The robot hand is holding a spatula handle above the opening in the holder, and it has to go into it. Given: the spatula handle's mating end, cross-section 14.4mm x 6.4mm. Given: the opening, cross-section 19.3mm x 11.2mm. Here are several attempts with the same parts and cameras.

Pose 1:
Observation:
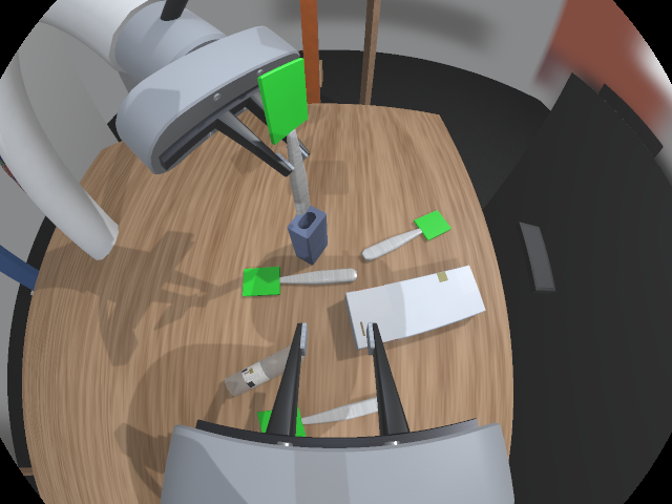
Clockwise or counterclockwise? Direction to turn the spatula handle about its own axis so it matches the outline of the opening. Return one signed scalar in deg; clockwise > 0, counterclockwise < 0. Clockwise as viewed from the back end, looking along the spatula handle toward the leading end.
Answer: 0.0
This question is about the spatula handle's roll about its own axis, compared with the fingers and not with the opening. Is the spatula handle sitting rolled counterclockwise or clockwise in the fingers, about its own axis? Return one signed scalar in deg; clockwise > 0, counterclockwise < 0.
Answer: 0.0
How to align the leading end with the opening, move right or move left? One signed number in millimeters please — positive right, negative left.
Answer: 1.3
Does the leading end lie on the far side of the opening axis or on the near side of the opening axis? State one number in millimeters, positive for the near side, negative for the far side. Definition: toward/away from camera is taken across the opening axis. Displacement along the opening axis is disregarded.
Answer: 1.2
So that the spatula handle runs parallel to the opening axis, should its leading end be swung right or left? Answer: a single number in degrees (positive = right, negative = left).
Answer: 0.1
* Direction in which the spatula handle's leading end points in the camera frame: [-0.01, 0.43, 0.90]

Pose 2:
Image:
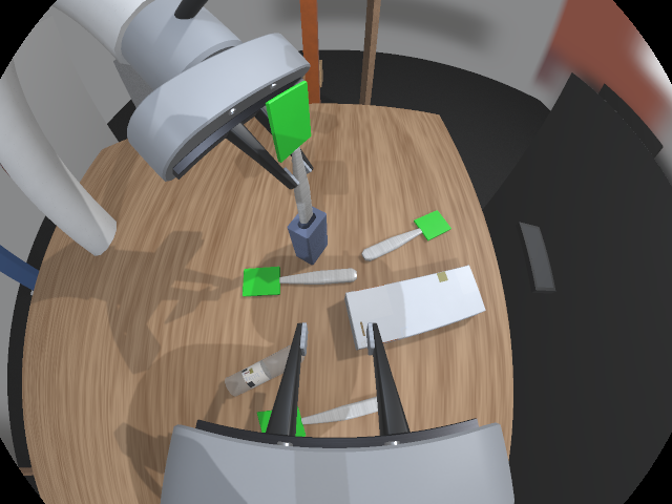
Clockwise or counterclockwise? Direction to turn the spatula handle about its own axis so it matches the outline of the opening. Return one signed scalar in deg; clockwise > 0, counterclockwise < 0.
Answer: 0.0
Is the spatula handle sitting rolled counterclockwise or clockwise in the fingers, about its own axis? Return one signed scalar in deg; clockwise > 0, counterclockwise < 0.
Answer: 0.0
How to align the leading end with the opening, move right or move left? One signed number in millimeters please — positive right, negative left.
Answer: 0.0
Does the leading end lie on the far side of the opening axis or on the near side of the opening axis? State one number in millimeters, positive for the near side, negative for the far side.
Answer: 0.0
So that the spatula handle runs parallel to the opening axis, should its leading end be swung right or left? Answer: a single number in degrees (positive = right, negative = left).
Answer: 0.0
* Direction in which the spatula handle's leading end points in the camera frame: [0.00, 0.43, 0.90]

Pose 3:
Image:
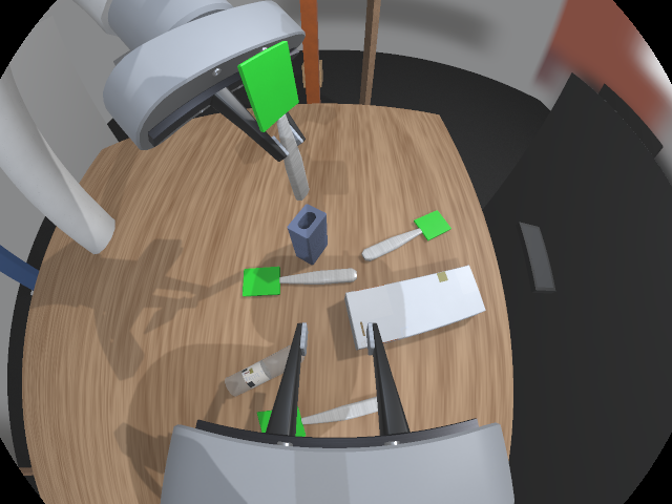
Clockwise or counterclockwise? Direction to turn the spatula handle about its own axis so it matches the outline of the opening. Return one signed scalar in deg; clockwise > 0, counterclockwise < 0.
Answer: 0.0
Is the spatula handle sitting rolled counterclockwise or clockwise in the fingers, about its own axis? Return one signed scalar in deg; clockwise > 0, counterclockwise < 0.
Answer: 0.0
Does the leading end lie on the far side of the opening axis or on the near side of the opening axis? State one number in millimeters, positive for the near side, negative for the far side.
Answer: -5.7
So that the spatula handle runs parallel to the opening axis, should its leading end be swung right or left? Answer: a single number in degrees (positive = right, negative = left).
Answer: -4.1
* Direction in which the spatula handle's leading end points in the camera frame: [0.05, 0.35, 0.94]

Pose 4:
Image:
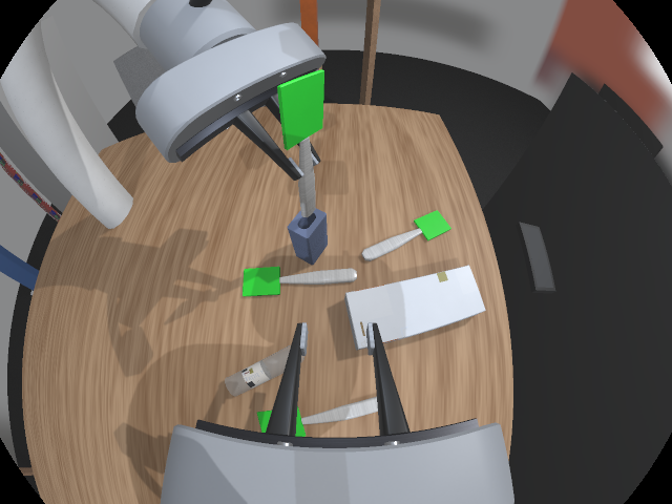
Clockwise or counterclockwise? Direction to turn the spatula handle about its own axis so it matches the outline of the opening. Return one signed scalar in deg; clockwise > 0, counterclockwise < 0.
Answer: -7.7
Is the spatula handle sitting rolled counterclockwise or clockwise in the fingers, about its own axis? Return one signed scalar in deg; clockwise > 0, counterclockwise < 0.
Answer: 0.1
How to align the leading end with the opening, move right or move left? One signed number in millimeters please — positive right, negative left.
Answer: -2.4
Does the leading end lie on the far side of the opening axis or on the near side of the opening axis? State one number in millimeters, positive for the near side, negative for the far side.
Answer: -0.8
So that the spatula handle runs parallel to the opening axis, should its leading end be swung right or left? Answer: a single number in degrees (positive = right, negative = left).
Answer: 2.8
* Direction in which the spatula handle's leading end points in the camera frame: [-0.05, 0.43, 0.90]

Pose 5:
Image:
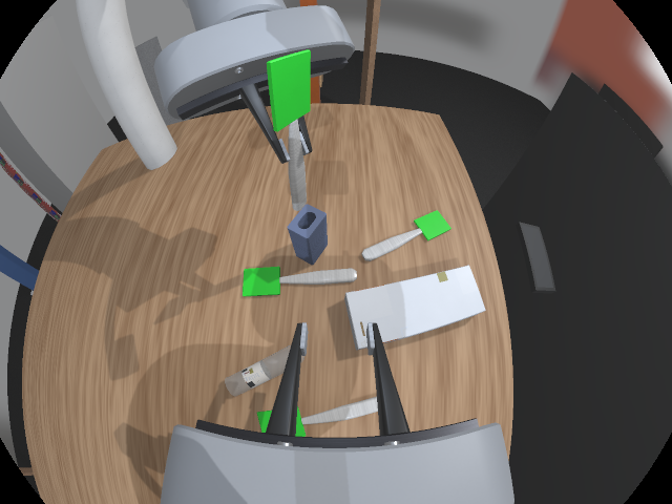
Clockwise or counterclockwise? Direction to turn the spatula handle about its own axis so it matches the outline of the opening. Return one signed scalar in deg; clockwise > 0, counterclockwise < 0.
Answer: -0.1
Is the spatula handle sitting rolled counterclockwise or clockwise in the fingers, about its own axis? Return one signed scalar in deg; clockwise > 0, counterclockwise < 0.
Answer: -29.0
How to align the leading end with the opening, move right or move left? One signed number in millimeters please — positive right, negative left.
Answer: 3.7
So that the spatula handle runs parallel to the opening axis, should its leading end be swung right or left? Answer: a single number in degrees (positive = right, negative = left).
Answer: 3.5
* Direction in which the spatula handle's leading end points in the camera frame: [-0.05, 0.48, 0.88]

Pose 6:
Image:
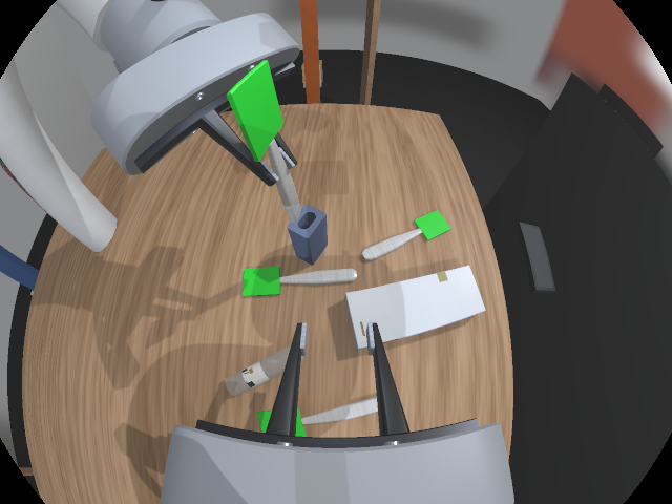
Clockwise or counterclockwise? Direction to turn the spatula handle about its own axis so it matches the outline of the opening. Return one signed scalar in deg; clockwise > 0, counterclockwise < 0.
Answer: 15.6
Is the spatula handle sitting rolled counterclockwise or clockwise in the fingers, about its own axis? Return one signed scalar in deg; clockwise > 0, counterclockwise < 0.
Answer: -19.1
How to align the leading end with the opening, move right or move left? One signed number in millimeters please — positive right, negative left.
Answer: 7.8
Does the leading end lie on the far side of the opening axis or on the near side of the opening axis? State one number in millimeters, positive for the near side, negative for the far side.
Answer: 8.7
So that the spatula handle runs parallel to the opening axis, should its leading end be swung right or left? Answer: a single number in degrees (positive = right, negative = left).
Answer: -3.7
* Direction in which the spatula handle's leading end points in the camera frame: [0.04, 0.35, 0.94]

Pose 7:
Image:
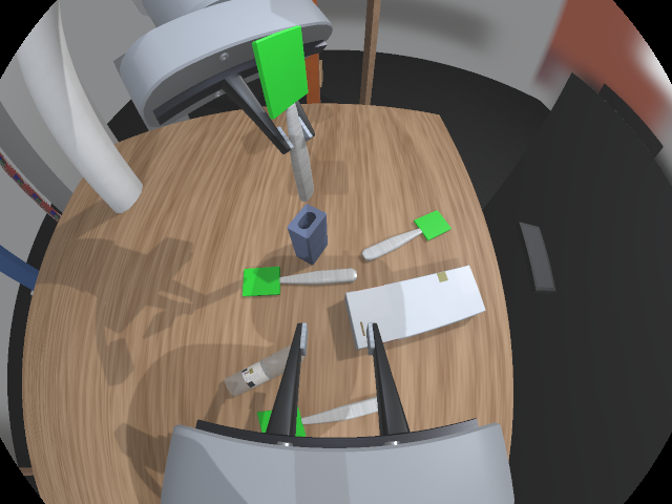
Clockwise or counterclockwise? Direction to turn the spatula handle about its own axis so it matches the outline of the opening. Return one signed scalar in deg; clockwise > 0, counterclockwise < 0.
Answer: 3.4
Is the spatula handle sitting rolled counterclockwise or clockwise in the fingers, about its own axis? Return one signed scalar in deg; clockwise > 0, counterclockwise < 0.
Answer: -17.2
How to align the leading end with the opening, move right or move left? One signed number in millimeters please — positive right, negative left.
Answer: -3.3
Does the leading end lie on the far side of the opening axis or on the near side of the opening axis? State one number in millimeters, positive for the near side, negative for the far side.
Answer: 3.0
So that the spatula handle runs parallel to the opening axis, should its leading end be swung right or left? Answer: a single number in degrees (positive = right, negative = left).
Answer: -2.0
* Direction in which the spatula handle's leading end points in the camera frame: [0.03, 0.41, 0.91]

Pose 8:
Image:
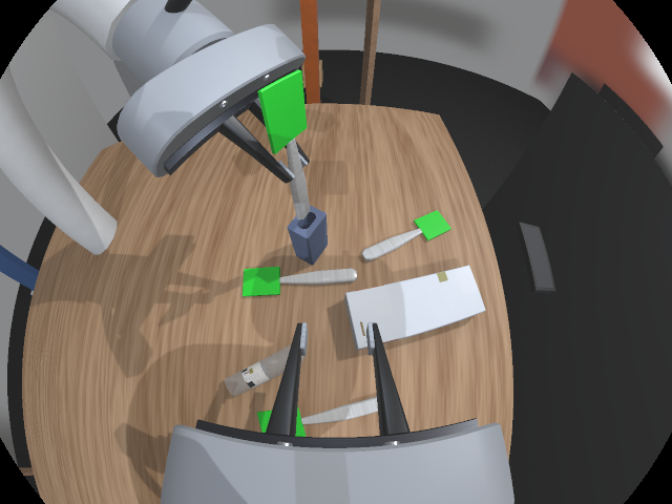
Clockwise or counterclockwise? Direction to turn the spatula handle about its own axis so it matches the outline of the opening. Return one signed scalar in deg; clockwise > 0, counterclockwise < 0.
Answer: 0.0
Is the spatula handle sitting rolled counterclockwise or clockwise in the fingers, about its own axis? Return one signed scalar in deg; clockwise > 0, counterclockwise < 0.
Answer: 0.0
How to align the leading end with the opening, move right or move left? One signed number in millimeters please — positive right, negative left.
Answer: 1.9
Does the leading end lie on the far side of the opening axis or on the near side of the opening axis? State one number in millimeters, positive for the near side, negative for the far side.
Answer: 0.3
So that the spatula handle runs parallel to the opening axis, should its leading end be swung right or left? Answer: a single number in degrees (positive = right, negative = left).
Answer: -0.3
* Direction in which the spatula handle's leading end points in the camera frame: [0.00, 0.43, 0.90]
